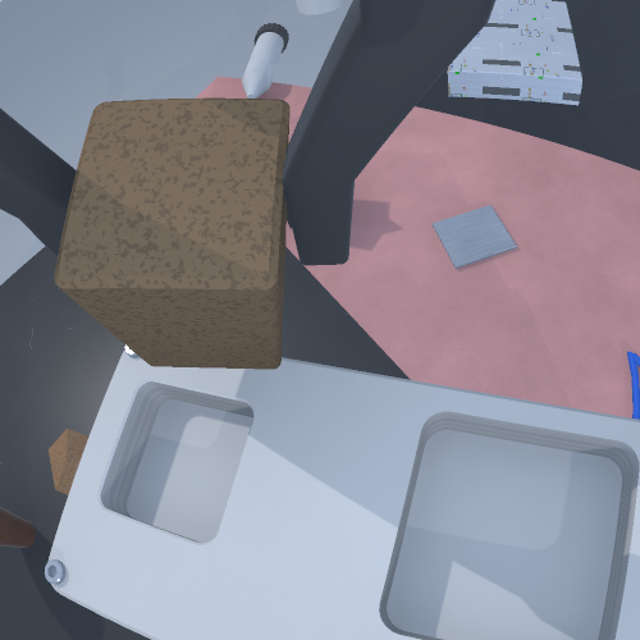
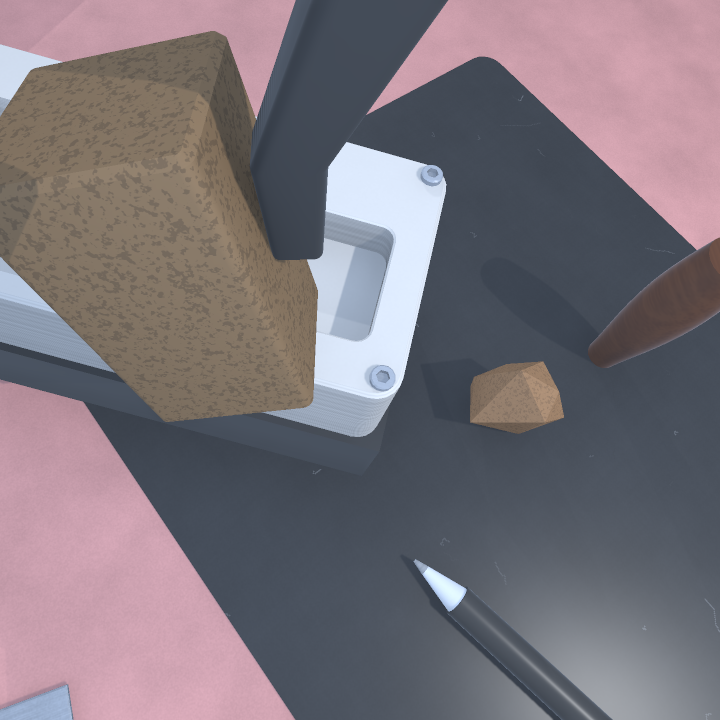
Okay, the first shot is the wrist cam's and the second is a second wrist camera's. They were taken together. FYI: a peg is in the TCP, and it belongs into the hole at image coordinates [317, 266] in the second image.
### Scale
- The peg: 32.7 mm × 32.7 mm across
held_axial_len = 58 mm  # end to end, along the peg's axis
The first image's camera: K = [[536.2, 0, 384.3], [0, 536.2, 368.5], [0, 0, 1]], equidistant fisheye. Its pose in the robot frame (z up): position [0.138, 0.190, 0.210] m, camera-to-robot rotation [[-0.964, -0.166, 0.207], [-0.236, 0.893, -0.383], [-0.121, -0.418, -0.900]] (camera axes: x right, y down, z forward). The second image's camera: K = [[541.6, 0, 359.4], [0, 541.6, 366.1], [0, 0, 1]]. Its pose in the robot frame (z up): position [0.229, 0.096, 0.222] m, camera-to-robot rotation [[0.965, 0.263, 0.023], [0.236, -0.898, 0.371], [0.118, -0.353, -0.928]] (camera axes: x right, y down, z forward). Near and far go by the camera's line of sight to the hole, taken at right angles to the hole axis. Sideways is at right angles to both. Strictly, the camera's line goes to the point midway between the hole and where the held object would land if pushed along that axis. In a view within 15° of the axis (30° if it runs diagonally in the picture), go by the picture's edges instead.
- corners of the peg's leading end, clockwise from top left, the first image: [164, 245], [281, 247], [276, 365], [152, 362]
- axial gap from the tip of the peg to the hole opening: 17 mm
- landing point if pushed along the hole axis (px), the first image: [241, 335]
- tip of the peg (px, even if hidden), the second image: [245, 353]

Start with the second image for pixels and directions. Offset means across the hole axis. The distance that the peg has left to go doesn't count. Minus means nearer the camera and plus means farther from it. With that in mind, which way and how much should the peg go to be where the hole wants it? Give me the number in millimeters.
+32 mm
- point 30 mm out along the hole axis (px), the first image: [106, 415]

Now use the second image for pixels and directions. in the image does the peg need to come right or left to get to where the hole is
right

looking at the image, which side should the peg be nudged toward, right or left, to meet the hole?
right

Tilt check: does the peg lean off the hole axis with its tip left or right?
right

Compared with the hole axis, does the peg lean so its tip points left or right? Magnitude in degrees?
right, 16°
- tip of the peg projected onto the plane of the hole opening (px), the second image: [250, 378]

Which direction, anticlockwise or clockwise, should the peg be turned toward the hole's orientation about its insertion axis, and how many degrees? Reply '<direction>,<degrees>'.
clockwise,15

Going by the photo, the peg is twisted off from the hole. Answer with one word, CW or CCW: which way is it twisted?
CCW

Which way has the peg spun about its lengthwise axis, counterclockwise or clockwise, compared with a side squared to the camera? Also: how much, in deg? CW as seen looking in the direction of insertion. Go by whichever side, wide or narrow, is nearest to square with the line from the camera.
clockwise, 30°

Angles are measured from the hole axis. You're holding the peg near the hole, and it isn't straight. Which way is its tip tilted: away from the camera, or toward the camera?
toward

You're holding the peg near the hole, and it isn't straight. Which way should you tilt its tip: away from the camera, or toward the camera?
away
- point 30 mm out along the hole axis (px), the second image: [323, 196]
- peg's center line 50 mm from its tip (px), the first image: [180, 205]
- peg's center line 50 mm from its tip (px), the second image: [126, 156]
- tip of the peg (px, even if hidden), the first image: [217, 303]
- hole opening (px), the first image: [171, 456]
